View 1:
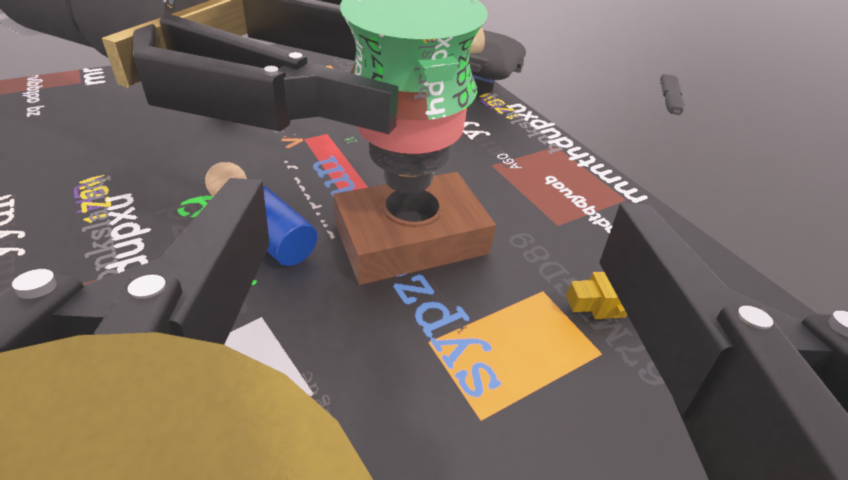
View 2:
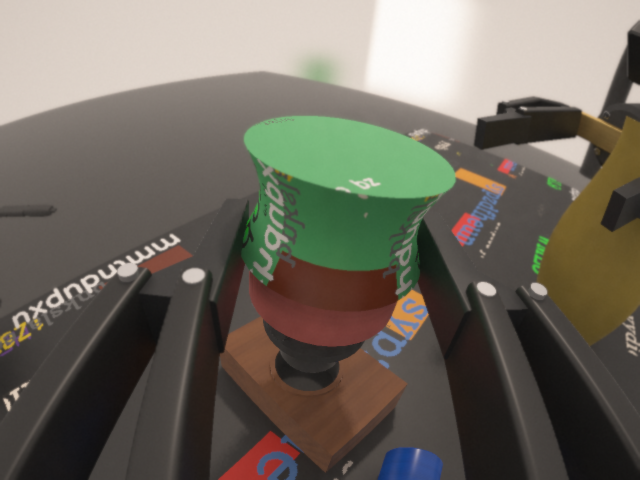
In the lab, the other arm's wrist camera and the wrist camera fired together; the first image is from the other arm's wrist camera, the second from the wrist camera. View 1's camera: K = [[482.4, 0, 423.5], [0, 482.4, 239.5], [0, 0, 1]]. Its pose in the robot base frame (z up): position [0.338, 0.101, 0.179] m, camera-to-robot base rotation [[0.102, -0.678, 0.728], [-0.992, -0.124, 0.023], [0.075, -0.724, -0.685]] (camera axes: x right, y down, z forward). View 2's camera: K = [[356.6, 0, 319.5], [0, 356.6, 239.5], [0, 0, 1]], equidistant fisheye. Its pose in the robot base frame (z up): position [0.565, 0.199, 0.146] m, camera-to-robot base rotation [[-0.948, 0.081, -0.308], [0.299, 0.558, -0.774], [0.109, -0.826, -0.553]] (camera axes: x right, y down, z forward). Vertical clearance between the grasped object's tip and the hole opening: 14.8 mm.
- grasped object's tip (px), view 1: (408, 178)
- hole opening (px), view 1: (412, 204)
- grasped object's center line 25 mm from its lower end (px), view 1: (409, 135)
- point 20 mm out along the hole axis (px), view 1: (415, 172)
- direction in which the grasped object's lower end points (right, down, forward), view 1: [-0.05, 0.70, 0.71]
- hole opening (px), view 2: (307, 364)
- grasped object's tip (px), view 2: (309, 348)
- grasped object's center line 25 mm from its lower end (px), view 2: (319, 303)
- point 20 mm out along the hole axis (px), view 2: (311, 333)
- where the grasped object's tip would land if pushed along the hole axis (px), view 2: (306, 370)
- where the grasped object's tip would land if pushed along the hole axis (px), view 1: (406, 201)
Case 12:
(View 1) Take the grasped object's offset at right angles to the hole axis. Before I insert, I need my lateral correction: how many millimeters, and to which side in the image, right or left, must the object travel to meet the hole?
3.0 mm, right
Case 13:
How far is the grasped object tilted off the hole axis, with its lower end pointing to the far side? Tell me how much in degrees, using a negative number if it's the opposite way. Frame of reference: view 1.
2
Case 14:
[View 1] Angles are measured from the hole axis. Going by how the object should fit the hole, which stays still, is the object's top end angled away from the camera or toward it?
The top end is angled 2 degrees toward the camera.
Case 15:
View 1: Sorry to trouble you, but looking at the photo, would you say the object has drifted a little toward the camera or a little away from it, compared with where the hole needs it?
away
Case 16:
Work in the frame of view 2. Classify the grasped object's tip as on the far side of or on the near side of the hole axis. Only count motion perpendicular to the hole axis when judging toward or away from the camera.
near side
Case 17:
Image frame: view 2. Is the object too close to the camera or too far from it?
Too close
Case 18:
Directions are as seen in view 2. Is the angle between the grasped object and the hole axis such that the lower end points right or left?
left
